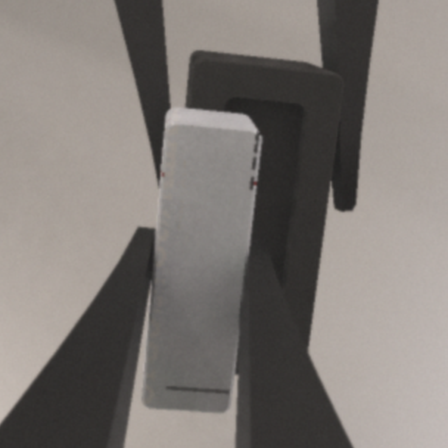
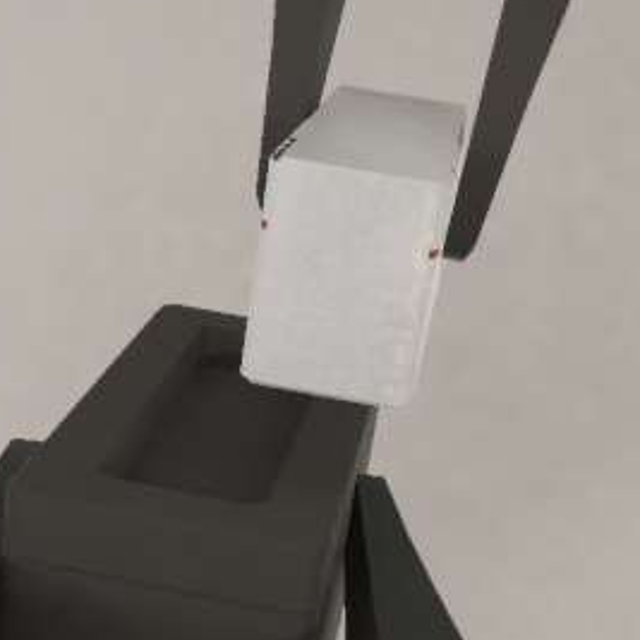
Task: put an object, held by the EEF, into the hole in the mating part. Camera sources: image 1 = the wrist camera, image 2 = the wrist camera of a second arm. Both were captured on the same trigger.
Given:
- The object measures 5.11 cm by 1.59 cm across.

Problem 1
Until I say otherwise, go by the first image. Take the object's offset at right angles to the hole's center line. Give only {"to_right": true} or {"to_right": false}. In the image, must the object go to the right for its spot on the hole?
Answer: {"to_right": true}

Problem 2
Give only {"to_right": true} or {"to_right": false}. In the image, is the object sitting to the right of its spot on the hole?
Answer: {"to_right": false}
